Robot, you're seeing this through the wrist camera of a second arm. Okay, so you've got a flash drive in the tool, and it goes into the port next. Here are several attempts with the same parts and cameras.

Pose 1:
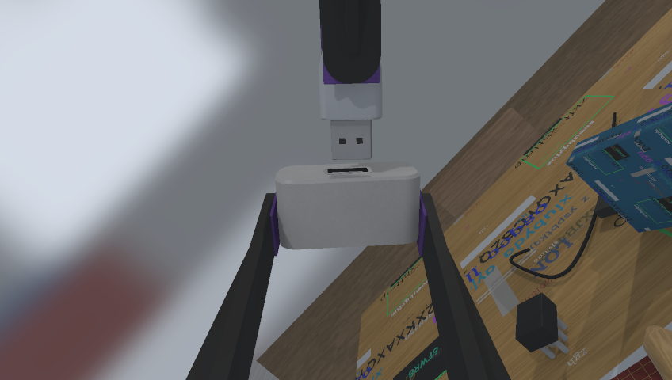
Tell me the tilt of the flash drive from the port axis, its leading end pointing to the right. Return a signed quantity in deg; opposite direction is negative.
0
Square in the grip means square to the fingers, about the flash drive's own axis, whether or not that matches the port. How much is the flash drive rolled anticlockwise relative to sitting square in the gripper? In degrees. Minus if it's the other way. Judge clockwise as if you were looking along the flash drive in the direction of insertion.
-14
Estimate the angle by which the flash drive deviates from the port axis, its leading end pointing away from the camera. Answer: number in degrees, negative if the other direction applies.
-6

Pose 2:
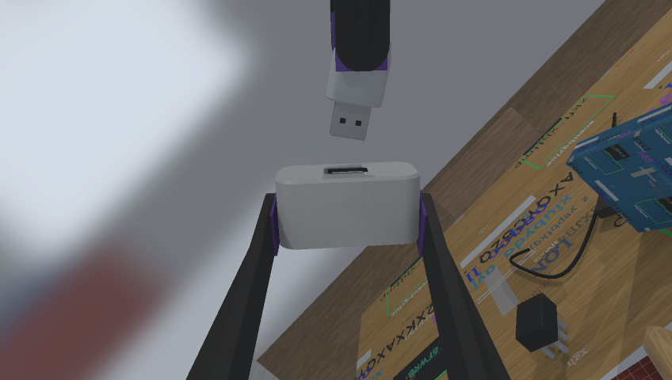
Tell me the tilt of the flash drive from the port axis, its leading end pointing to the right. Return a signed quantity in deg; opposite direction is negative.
-12
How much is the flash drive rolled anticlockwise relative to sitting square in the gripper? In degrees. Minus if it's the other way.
-2
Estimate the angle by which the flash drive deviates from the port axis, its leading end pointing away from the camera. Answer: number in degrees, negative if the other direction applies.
7

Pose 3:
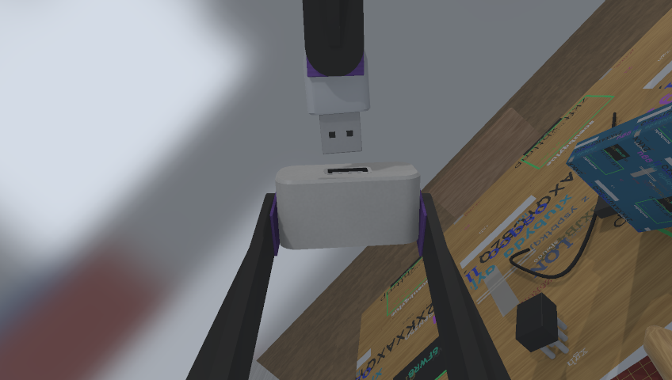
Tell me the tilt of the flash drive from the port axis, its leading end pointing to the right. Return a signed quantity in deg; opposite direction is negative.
3
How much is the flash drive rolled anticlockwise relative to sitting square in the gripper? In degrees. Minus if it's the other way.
1
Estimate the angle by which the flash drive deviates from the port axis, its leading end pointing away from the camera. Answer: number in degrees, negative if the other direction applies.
-2

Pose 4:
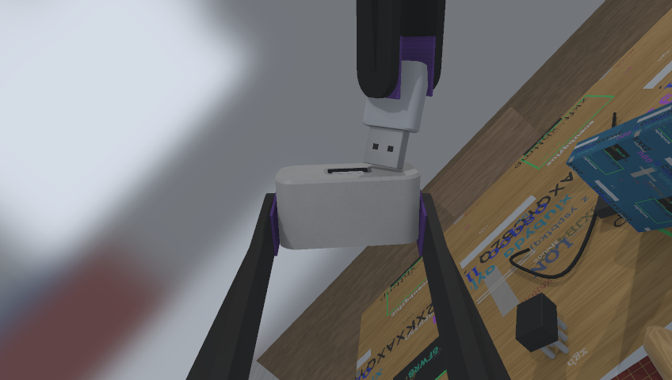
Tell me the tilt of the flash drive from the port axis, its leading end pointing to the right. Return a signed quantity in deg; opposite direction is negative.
-11
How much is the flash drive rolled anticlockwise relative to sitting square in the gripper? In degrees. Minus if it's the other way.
22
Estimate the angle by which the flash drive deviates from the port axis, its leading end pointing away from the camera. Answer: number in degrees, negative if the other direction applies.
-14

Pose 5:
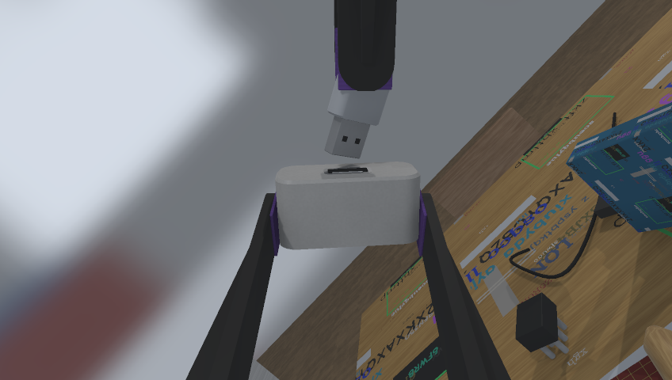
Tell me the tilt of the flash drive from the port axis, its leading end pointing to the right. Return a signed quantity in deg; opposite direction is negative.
-18
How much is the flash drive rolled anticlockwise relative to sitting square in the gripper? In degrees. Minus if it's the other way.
31
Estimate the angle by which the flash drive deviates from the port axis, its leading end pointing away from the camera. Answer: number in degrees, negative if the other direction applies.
-3

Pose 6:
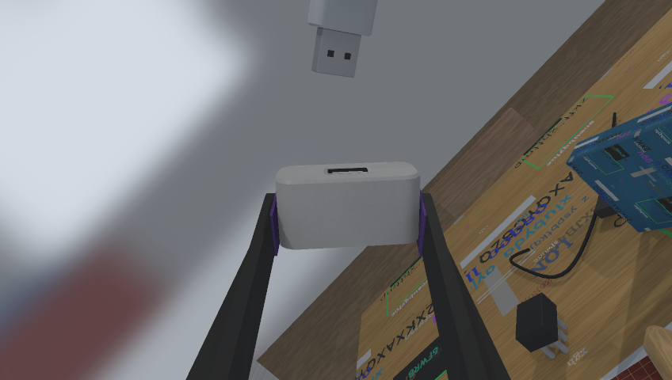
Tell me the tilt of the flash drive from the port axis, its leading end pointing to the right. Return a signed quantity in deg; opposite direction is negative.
-11
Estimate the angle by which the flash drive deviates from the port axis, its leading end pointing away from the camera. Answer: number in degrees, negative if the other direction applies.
2

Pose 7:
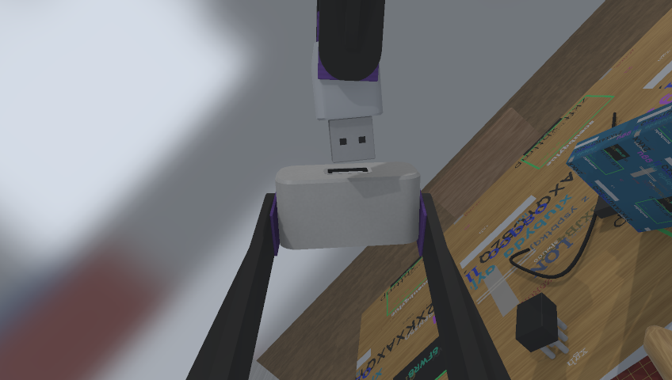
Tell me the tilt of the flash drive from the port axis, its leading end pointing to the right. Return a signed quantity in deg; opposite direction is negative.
4
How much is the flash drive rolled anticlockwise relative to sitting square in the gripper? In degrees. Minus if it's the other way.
0
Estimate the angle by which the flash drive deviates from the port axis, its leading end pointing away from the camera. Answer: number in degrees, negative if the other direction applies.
-8
